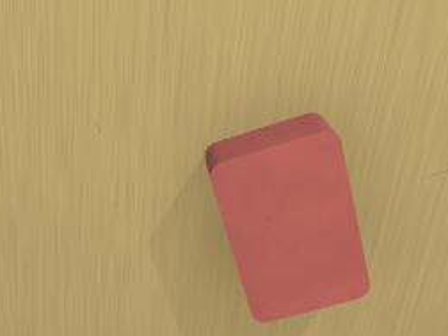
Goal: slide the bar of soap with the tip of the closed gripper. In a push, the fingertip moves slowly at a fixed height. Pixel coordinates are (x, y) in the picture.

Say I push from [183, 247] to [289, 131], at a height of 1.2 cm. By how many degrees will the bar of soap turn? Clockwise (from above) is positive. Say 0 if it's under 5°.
42
